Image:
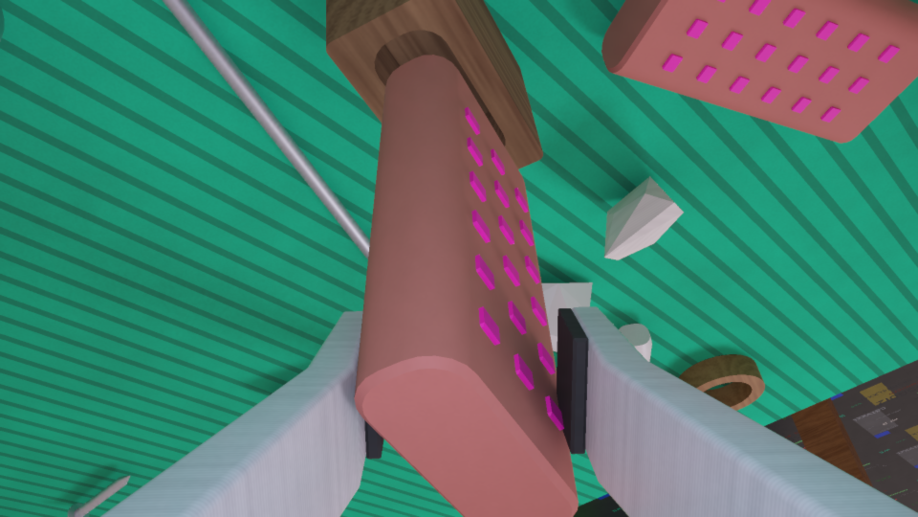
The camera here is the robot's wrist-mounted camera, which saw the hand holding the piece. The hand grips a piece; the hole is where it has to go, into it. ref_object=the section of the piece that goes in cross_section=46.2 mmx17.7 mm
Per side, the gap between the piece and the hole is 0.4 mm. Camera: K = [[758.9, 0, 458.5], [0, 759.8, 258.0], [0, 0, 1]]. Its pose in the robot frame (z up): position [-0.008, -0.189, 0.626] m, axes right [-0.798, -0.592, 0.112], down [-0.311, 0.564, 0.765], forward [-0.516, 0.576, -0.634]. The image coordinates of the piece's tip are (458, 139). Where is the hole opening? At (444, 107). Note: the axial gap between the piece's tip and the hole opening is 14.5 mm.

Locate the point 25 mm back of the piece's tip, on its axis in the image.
(461, 201)
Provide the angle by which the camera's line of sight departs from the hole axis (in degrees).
39
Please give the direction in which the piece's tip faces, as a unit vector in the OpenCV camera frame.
[-0.03, -0.64, 0.77]
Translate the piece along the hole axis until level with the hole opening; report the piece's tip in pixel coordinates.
(451, 100)
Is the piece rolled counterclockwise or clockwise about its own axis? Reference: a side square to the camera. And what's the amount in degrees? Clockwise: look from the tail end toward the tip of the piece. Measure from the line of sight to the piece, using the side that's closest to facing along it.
26° counterclockwise
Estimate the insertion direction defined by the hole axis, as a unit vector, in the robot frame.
[0.00, 0.00, -1.00]
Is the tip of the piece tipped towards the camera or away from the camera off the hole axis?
away
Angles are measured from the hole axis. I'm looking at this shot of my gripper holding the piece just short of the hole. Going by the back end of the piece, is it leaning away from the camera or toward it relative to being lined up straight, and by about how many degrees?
Toward the camera, 11°
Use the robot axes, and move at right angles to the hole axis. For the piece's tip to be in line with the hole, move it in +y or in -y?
+y
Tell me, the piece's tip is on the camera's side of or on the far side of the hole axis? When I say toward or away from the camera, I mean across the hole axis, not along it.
camera's side
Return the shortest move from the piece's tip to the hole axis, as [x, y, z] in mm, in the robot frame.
[0.5, 2.6, 0.0]
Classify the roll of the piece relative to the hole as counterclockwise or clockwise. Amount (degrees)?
2° counterclockwise
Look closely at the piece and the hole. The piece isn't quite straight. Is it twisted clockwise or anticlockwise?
anticlockwise
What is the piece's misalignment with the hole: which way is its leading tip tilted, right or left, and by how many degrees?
Right, 3 degrees
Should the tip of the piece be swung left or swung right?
It should be swung left.
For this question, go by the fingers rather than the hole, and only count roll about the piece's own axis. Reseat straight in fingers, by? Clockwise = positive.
+29°
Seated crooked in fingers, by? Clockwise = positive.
-29°
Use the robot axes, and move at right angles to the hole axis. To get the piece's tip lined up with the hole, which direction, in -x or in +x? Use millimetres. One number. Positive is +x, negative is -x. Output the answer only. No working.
0.5
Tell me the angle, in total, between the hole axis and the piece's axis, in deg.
12
